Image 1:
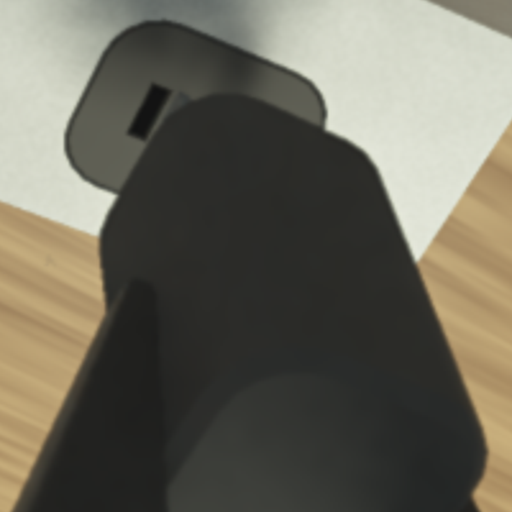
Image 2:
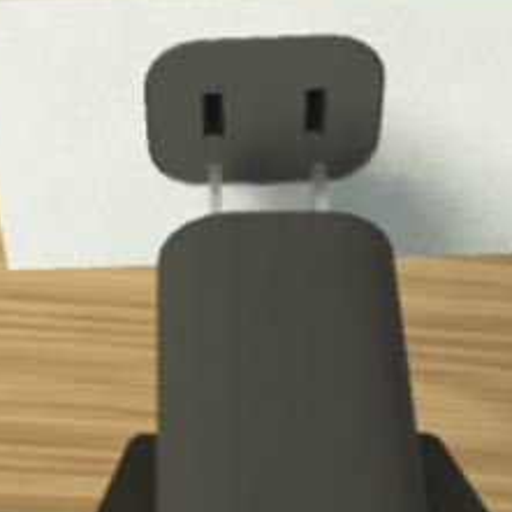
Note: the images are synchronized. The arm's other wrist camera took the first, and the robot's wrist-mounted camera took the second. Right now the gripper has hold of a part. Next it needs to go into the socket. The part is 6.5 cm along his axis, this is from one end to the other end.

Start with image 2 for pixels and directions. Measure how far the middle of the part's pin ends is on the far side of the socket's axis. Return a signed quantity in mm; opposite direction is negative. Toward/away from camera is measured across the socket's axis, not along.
3.8

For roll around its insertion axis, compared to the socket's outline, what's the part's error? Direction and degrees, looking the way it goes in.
Clockwise 2°

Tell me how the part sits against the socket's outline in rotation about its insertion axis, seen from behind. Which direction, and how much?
Clockwise, 2 degrees
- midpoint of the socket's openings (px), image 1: [195, 131]
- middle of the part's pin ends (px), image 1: [218, 135]
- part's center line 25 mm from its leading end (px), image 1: [247, 249]
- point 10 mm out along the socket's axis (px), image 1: [205, 171]
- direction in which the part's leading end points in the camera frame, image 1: [-0.08, -0.58, 0.81]
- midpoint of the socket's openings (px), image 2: [263, 114]
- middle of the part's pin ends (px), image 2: [265, 180]
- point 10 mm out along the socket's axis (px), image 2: [267, 170]
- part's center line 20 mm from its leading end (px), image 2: [272, 300]
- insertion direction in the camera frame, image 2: [0.00, -0.80, 0.60]
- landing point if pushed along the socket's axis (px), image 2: [262, 138]
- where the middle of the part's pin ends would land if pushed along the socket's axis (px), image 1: [211, 105]
